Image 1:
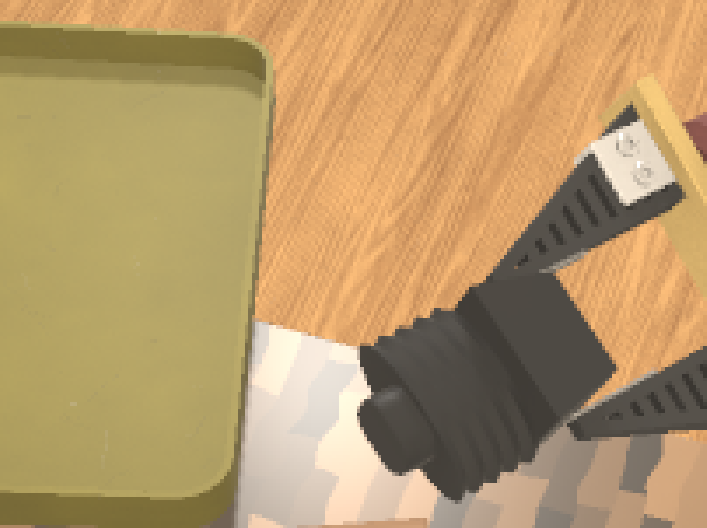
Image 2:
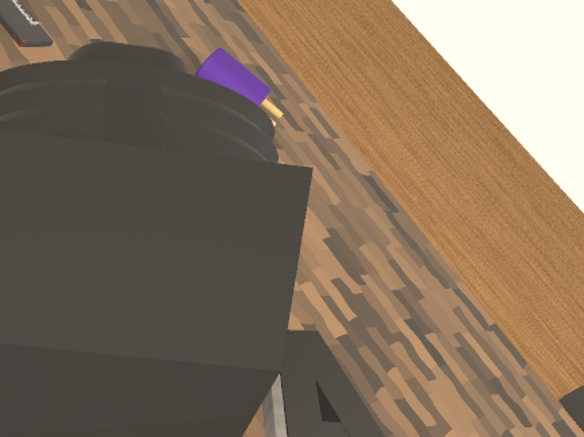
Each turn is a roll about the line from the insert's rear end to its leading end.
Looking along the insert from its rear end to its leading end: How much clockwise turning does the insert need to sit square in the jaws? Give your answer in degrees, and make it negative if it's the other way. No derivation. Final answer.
-6.2
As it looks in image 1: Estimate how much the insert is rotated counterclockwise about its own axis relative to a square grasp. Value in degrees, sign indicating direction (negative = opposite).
6.2
